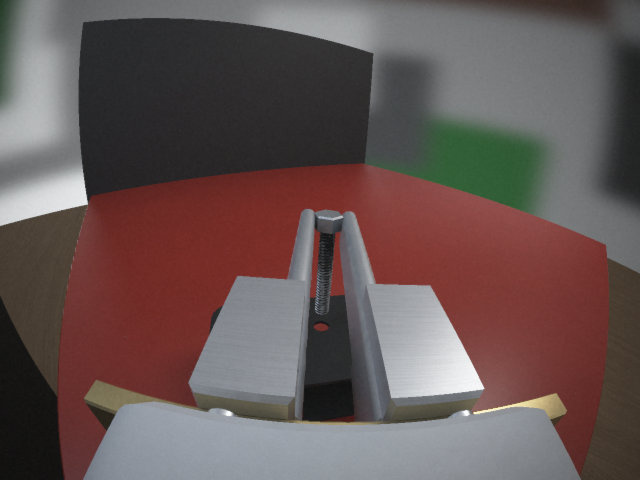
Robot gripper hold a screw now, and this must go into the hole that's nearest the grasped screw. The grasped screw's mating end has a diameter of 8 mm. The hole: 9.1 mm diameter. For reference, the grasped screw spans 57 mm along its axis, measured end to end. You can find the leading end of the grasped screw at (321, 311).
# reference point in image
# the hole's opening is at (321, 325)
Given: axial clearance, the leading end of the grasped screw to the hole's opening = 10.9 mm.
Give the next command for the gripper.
It's lined up and straight, so slide it straight in.

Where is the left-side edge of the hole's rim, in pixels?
(313, 325)

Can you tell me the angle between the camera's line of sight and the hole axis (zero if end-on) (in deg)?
50

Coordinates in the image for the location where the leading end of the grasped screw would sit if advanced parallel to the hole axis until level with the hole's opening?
(320, 325)

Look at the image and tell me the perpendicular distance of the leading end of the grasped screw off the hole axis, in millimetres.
0.3
